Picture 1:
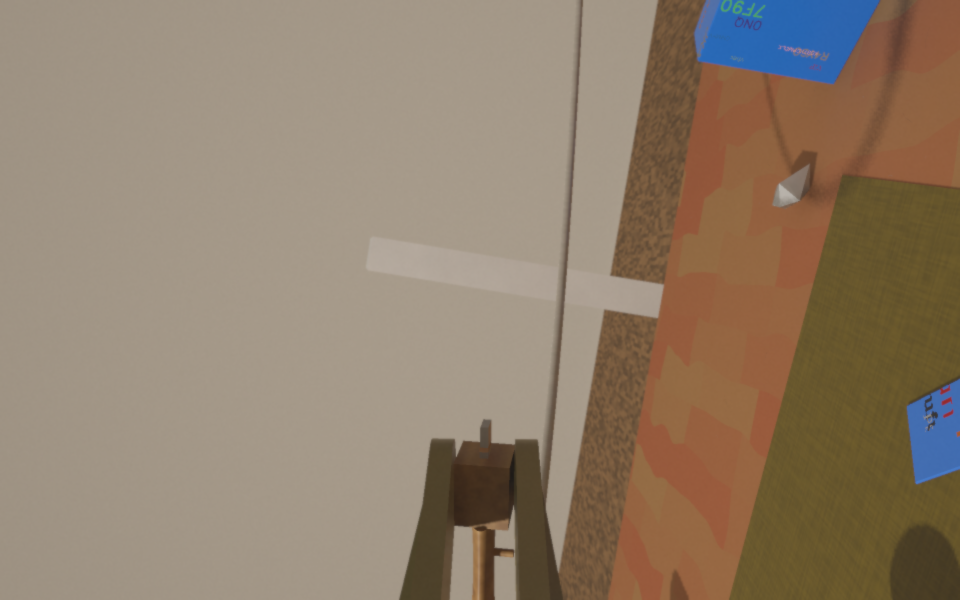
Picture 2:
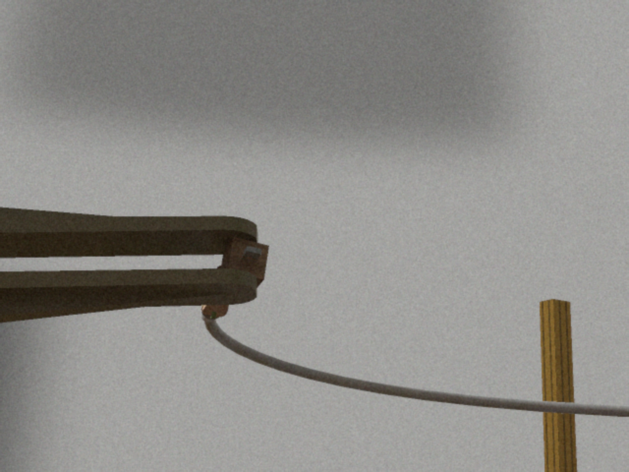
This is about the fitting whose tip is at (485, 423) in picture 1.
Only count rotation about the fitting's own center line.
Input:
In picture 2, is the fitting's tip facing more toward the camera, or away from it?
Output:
Toward
